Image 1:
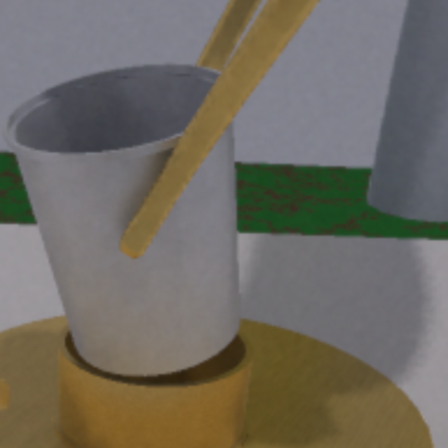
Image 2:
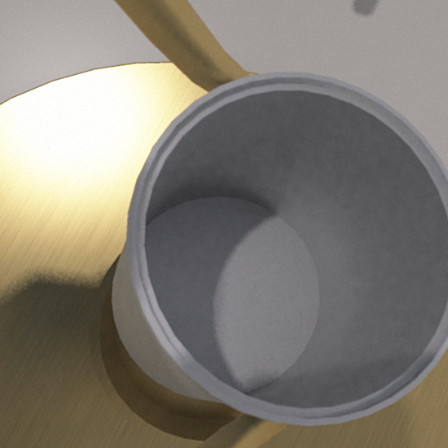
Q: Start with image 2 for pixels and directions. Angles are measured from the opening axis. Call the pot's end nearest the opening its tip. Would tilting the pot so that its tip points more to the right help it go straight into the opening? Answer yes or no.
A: yes

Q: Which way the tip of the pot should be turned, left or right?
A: It should be turned to the right.

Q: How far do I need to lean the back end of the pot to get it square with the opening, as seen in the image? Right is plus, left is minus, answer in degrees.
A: -11°

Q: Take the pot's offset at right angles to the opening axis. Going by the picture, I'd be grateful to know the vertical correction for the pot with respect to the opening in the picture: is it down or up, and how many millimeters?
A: Down, 8.8 mm

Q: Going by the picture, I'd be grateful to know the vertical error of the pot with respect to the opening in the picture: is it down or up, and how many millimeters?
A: Up, 8.8 mm

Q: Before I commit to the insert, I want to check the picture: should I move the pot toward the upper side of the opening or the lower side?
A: Move it toward the lower side in the picture.

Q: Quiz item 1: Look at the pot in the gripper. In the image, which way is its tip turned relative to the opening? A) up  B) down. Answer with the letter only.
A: B

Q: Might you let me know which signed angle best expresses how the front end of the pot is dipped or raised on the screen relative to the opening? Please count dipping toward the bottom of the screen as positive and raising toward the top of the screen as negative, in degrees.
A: +10°

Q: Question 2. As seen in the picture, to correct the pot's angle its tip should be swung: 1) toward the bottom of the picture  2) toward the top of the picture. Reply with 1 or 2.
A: 2
